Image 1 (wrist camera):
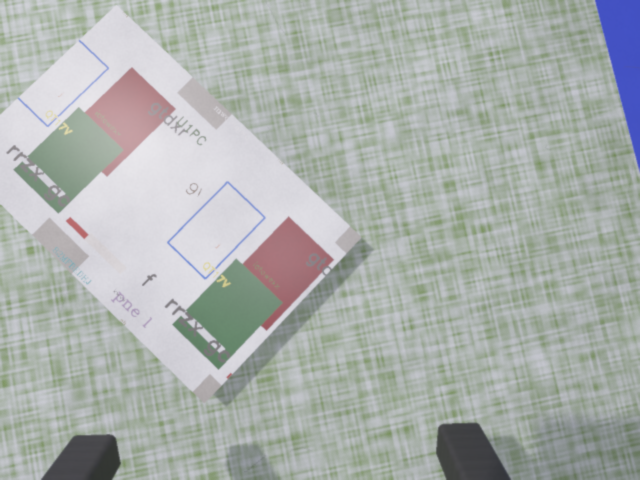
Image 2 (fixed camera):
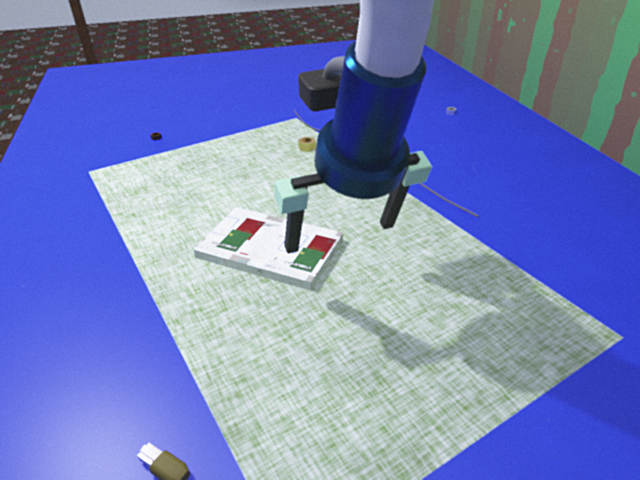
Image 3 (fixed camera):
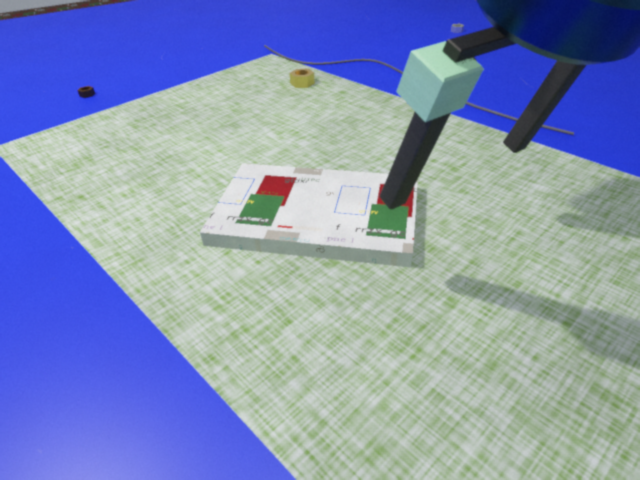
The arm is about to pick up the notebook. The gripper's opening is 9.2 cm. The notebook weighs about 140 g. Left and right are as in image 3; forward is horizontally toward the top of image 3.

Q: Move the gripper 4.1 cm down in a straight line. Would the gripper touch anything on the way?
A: No.
